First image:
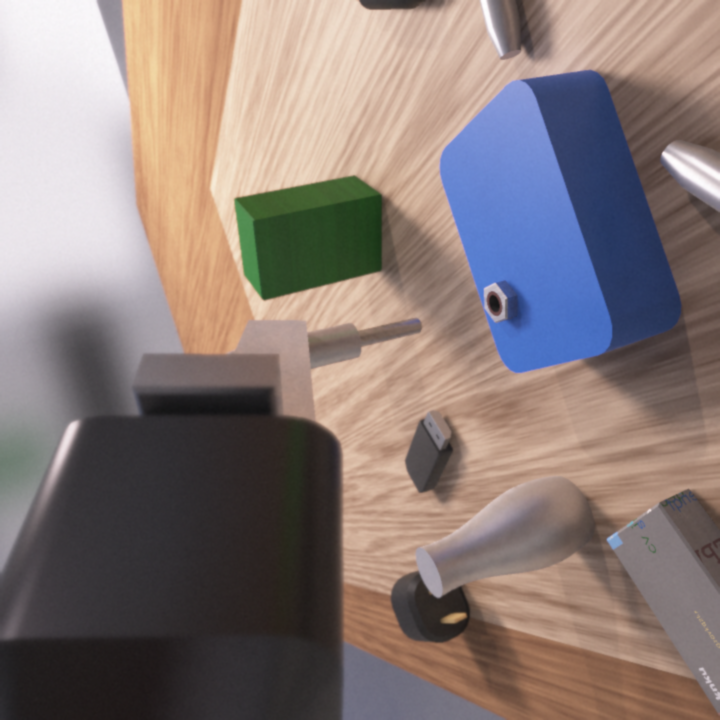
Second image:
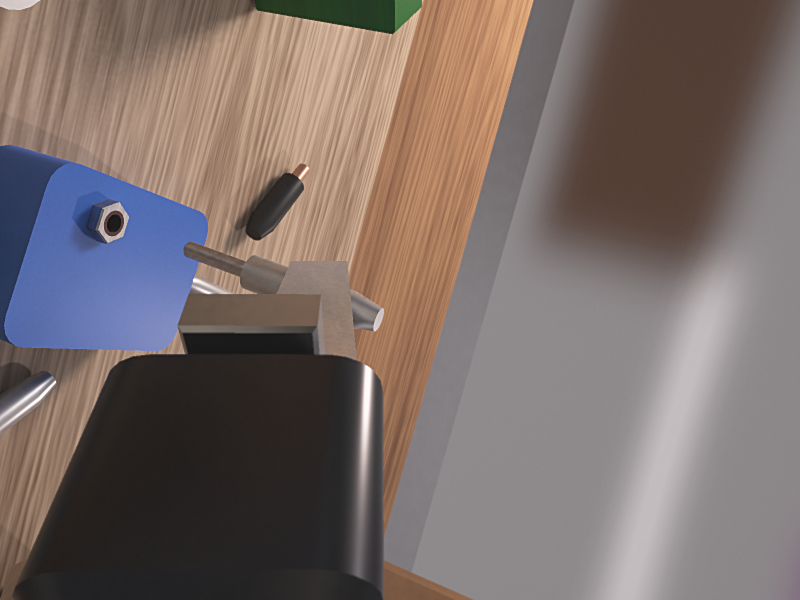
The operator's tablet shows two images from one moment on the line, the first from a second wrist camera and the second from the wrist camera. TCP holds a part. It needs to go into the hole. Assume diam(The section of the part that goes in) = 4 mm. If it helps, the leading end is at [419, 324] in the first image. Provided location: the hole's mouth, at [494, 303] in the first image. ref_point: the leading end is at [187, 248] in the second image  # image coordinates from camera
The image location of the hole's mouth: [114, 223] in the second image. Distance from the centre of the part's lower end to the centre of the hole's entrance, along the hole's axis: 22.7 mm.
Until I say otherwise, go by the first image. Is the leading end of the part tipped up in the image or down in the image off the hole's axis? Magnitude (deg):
Down, 3°

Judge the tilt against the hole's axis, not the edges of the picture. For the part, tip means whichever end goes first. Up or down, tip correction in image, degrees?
Up 3°

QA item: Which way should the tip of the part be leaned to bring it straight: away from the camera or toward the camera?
The tip should be leaned 2° toward the camera.

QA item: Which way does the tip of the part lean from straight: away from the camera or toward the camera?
The tip leans 2° away from the camera.

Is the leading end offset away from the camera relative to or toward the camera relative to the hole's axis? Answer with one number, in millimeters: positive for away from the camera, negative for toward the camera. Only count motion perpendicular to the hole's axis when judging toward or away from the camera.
-0.5

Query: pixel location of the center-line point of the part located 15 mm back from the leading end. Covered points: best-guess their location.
[364, 337]

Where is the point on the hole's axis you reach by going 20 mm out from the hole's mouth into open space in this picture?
[427, 323]

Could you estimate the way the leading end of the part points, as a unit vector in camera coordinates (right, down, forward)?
[0.89, -0.22, 0.39]

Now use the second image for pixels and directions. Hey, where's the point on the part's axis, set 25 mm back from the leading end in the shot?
[275, 281]

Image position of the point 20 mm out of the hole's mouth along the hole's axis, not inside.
[178, 243]

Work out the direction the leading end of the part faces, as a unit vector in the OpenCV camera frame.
[-0.91, -0.33, 0.25]

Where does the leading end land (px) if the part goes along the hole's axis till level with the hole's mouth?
[113, 225]

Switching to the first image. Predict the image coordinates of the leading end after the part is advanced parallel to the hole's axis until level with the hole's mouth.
[495, 302]

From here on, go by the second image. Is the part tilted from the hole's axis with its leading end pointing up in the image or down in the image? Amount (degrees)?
Up, 3°

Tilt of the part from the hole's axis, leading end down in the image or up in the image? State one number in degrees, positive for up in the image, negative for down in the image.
3
